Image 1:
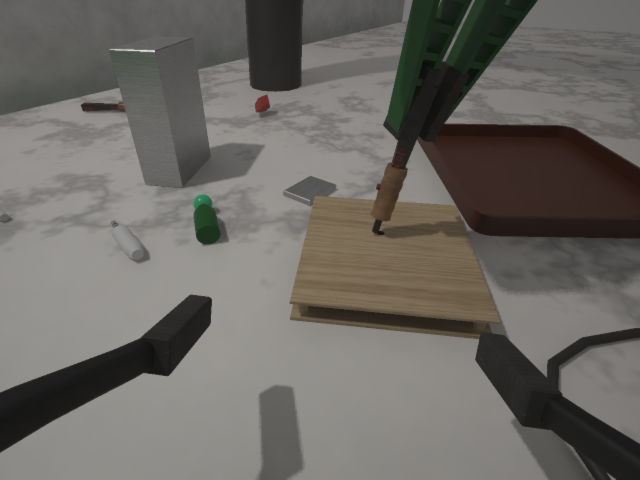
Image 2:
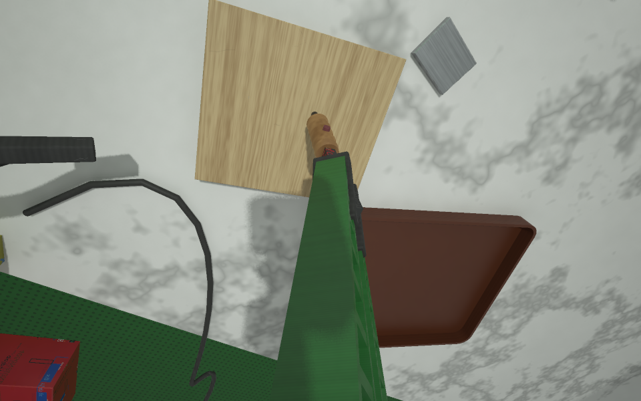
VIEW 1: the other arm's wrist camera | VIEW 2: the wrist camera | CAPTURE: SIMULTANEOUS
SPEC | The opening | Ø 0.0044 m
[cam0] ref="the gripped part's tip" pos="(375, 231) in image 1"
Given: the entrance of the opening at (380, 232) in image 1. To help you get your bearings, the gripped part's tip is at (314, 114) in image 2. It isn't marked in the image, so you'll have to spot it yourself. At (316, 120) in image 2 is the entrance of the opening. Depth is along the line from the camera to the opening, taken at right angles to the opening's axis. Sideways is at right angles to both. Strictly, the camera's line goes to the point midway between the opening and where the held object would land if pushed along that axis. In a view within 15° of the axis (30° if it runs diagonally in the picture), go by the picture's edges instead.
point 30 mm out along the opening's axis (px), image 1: (387, 185)
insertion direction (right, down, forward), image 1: [-0.01, 0.81, 0.58]
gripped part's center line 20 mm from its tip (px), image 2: (320, 132)
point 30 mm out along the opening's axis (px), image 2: (325, 138)
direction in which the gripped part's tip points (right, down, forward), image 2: [-0.16, -0.66, 0.73]
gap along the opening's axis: 2.1 mm
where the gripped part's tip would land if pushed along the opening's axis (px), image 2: (313, 113)
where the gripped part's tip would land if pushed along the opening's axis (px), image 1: (374, 234)
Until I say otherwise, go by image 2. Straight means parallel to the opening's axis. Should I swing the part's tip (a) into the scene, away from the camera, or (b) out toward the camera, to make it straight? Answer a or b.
a
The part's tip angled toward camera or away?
toward
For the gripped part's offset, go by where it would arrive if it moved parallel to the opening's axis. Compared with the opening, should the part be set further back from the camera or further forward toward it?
Further back
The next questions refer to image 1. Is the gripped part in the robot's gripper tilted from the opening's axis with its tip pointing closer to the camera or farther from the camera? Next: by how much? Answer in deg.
4 degrees closer
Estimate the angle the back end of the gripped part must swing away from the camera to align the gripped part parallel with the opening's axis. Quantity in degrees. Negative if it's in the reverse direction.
-4
